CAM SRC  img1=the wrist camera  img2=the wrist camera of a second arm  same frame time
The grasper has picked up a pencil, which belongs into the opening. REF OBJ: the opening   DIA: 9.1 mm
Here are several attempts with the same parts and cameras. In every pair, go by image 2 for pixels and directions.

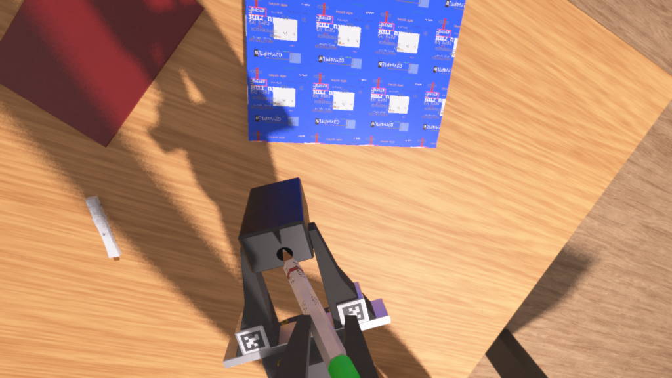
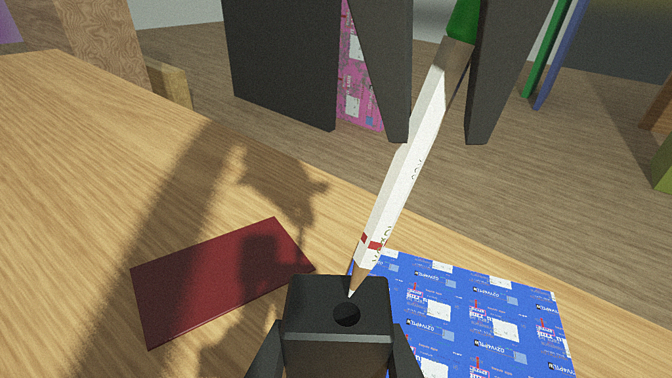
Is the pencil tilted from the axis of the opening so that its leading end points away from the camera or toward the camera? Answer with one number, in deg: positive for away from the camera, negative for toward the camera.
-5
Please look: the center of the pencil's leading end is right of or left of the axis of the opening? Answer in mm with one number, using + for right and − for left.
0.4
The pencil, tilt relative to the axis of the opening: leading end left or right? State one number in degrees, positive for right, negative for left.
-14

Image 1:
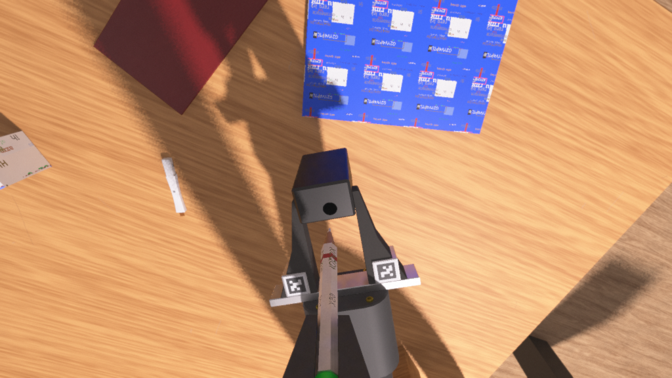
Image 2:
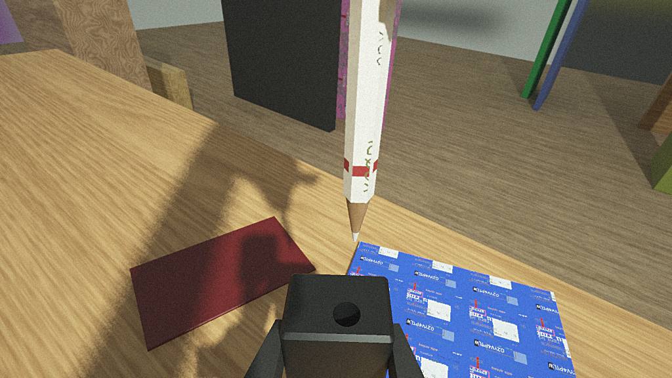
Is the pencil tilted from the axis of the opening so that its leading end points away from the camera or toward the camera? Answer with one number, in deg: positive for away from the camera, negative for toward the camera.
3
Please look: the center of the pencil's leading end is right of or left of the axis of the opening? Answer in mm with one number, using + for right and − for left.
1.0
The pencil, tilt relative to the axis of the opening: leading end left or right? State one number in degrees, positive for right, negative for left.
0

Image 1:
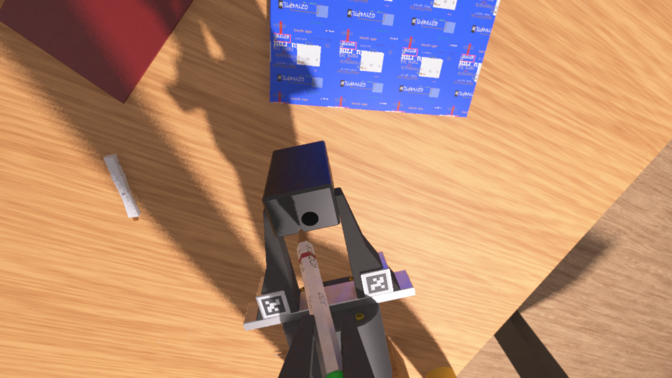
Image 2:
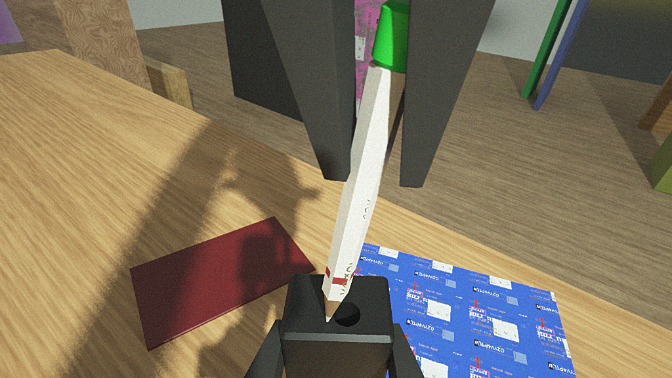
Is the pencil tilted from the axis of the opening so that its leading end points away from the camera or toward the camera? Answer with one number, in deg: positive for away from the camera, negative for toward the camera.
3
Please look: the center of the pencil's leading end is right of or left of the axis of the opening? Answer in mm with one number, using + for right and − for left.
-6.2
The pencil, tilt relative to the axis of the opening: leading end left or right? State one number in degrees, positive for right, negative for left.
-8
